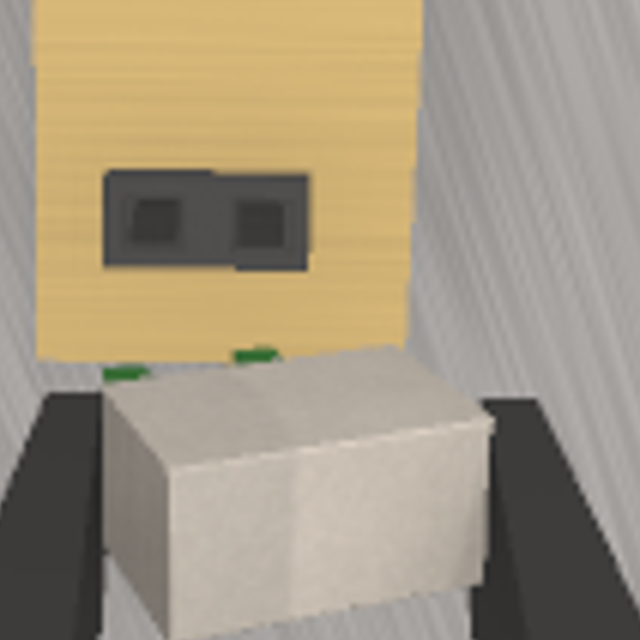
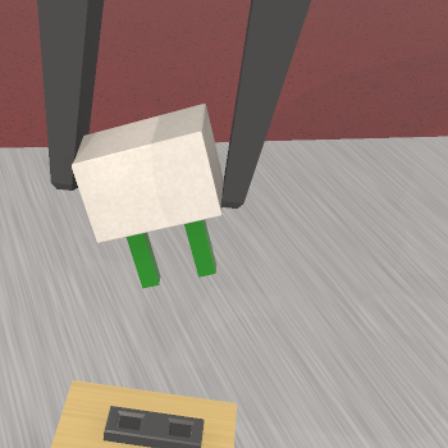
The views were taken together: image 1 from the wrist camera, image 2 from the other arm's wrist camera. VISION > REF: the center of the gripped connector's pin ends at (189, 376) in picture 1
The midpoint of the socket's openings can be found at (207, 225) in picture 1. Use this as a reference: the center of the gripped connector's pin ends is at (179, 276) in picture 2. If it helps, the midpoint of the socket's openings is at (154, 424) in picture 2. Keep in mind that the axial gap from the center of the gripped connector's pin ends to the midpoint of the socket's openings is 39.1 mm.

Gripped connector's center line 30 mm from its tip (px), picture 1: (326, 518)
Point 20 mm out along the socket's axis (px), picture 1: (203, 297)
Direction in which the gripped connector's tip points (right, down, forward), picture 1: [-0.37, -0.18, 0.91]
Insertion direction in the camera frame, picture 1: [-0.01, -0.27, 0.96]
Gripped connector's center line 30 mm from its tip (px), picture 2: (141, 143)
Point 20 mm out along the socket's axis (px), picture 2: (164, 352)
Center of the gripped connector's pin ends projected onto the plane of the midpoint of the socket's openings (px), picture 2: (158, 426)
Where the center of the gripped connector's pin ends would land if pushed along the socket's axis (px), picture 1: (198, 220)
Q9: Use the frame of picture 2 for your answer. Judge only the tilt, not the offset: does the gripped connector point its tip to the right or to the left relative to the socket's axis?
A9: Right
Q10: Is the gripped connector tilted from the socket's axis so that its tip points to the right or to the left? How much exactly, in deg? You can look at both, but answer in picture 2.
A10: Right, 21°
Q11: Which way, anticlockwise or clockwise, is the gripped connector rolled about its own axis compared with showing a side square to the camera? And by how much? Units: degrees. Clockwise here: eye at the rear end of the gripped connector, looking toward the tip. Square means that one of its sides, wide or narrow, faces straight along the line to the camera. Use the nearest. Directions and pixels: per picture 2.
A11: Clockwise, 12°
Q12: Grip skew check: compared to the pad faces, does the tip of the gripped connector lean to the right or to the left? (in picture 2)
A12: Right
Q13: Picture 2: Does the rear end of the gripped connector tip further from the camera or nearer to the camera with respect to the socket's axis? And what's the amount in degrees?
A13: Nearer, 4°
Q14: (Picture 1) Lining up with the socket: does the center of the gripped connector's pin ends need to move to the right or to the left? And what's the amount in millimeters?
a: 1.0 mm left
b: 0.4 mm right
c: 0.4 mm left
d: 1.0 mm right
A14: d
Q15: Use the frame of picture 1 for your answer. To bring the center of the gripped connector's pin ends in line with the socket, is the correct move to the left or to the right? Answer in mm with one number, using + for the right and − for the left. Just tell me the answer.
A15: +1.0
